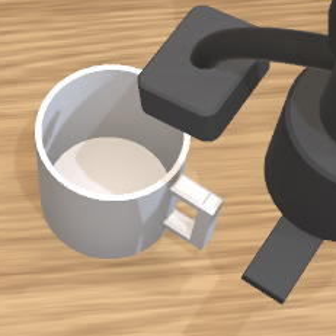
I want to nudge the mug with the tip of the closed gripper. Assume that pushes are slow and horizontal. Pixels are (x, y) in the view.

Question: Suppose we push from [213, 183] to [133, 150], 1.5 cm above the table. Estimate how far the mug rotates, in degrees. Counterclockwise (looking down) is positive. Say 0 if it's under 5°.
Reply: 19
